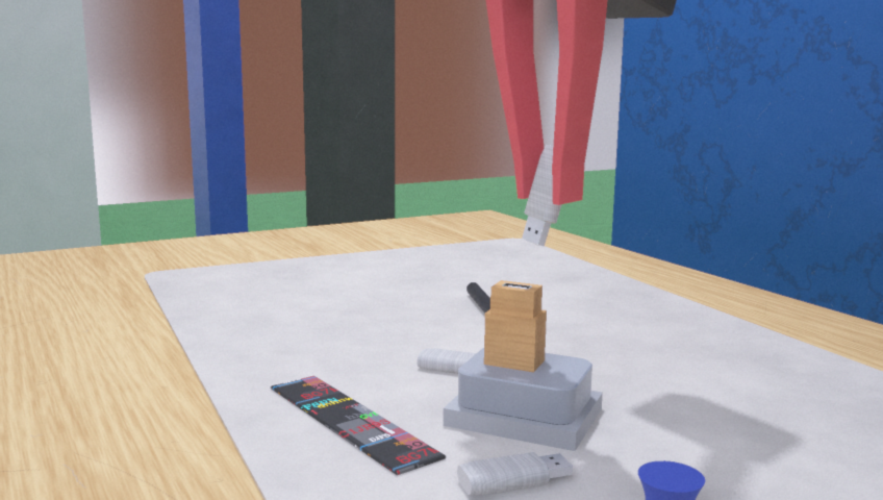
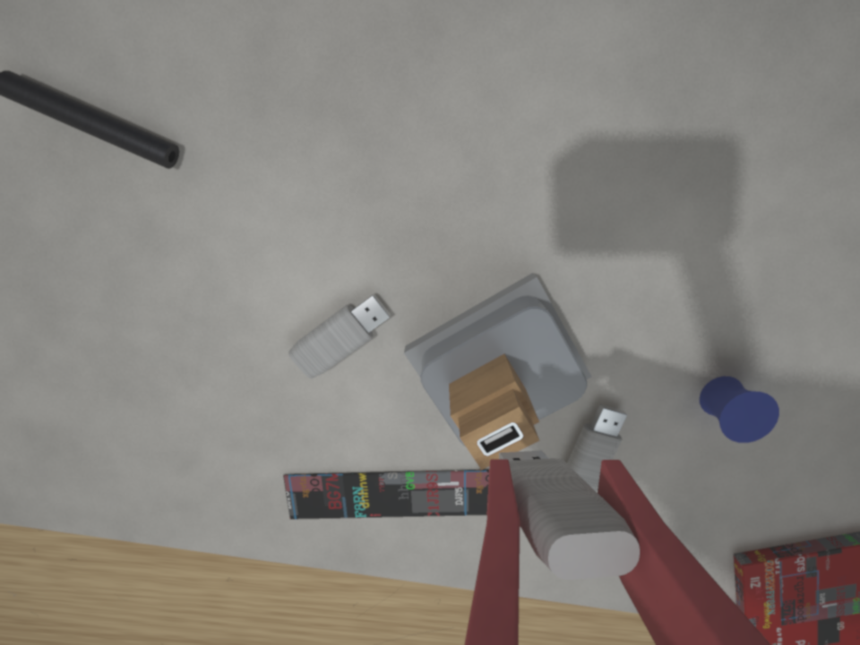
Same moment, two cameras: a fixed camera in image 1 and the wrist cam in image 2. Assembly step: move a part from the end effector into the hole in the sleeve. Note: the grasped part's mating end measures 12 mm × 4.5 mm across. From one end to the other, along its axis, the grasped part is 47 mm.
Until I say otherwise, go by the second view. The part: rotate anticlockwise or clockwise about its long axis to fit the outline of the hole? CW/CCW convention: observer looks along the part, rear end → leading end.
anticlockwise

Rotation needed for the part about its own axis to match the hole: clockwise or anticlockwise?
anticlockwise

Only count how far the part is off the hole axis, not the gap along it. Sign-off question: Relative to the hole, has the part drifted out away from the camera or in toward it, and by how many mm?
In toward the camera, 6.0 mm

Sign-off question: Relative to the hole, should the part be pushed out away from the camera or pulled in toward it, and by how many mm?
Out away from the camera, 6.0 mm

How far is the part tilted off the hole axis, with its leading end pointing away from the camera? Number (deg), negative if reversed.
12.1

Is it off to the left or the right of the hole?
right

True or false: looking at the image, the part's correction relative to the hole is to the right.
False
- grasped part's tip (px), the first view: [532, 242]
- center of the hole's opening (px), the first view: [516, 286]
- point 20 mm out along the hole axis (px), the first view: [518, 245]
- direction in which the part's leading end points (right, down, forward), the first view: [-0.26, 0.95, 0.15]
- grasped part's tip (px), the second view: [520, 459]
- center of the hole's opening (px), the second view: [499, 439]
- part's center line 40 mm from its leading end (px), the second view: [579, 535]
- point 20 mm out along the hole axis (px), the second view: [509, 478]
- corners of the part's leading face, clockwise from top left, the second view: [498, 452], [541, 449], [542, 465], [499, 468]
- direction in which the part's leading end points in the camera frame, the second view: [-0.08, -0.06, 0.99]
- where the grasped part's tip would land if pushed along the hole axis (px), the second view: [509, 420]
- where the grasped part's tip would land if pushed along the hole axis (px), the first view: [531, 285]

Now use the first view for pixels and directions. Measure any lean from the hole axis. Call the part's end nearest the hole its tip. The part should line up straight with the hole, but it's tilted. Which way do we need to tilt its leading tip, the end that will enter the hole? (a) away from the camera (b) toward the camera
a

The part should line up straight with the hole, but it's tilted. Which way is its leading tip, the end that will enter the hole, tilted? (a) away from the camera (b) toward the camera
b
